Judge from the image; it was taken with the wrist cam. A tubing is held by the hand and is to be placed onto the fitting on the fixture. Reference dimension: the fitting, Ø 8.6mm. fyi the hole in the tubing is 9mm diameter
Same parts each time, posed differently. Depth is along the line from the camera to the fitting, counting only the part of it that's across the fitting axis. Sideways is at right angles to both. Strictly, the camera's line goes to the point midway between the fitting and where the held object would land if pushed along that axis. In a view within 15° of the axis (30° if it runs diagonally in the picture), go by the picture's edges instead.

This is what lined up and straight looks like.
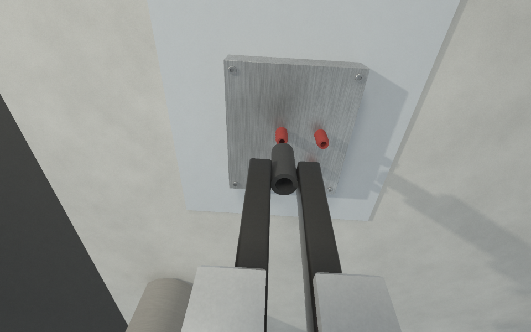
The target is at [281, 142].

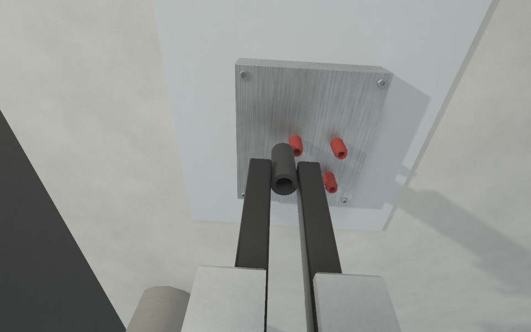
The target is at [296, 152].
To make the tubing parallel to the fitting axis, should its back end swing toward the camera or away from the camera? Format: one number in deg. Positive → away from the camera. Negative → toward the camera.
0

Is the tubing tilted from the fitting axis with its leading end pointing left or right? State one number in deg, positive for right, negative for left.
0

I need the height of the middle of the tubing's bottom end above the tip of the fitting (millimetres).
0.1 mm

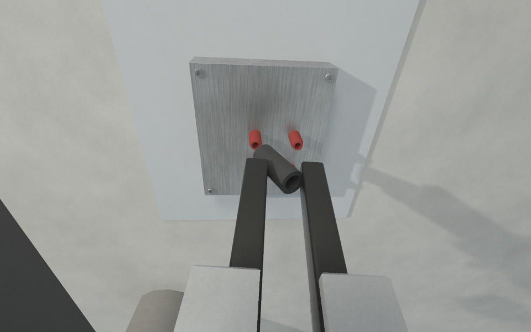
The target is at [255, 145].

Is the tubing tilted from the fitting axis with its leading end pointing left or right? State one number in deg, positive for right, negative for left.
-25

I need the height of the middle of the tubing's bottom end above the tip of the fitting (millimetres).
11.5 mm

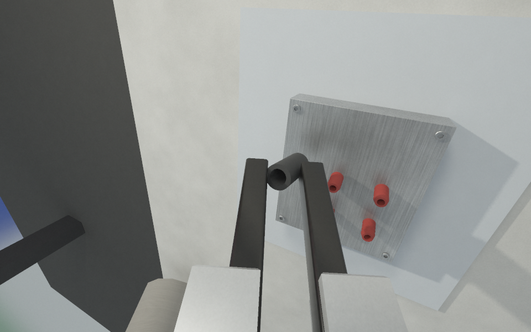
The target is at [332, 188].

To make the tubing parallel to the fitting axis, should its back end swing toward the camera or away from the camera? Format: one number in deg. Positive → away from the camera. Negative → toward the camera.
10

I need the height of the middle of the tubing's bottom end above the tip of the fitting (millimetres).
2.4 mm

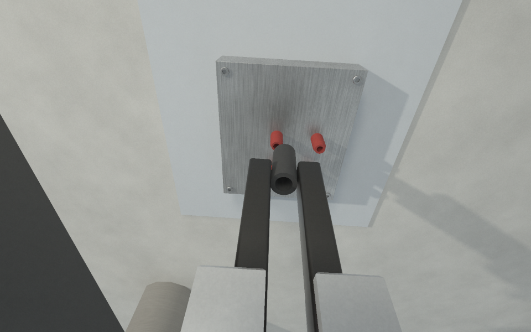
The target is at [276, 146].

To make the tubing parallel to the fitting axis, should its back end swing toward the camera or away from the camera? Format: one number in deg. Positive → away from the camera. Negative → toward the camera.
2

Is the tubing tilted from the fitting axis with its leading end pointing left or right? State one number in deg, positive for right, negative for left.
2

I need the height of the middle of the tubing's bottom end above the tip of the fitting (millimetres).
6.6 mm

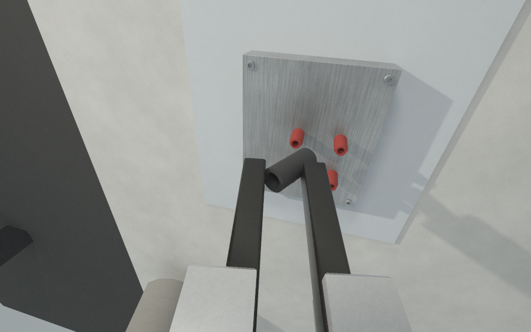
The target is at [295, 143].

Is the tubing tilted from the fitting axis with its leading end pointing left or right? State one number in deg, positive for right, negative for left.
28

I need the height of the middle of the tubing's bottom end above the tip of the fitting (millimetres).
7.8 mm
